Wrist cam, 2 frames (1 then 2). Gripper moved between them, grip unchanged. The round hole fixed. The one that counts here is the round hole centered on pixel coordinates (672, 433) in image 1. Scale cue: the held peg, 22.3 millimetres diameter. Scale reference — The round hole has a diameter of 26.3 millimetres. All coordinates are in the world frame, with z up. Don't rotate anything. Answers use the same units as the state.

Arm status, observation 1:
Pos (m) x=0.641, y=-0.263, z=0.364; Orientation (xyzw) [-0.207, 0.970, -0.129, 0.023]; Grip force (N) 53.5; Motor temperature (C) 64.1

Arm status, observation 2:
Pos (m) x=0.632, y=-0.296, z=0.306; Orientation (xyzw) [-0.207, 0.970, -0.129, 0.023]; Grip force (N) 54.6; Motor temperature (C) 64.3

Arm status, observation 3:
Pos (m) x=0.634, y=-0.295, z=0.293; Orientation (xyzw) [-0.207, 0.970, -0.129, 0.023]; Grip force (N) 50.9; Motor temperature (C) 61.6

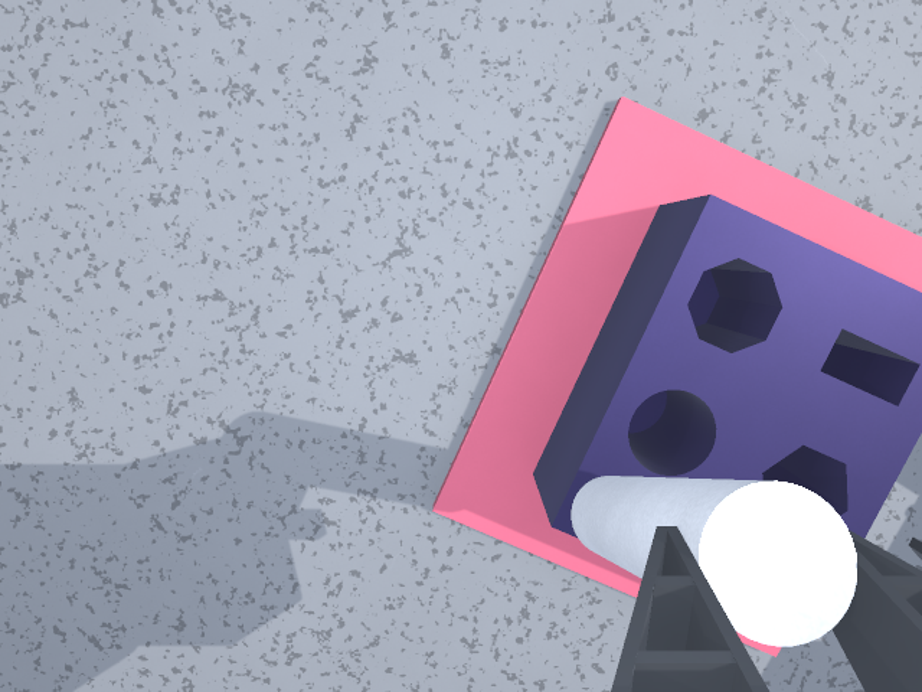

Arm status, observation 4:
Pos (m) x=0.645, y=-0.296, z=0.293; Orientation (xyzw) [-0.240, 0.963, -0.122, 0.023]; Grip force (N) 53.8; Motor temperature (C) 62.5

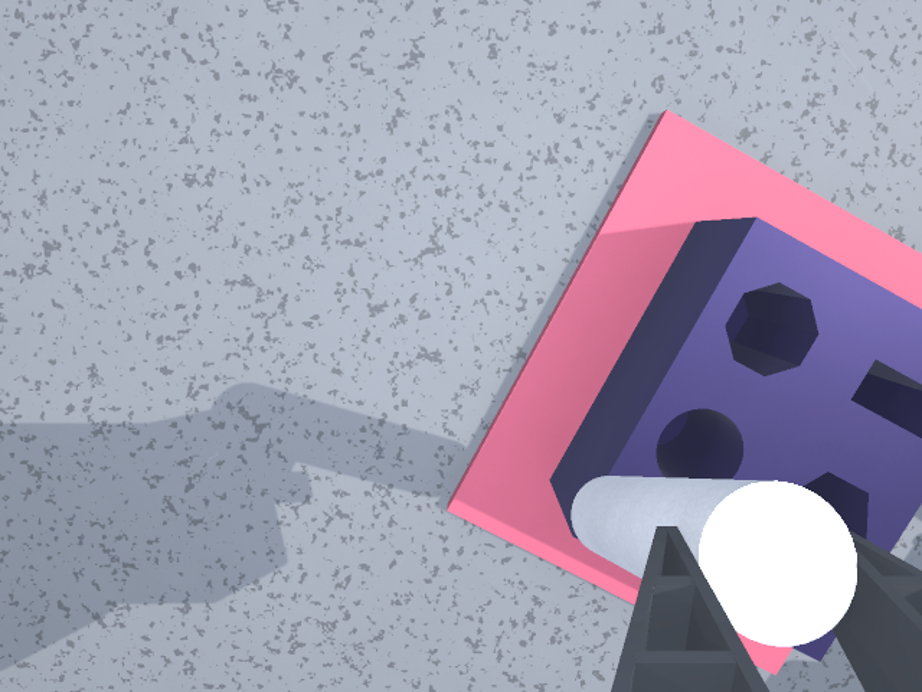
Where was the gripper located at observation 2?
x=0.632, y=-0.296, z=0.306

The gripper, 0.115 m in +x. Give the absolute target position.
x=0.760, y=-0.296, z=0.293
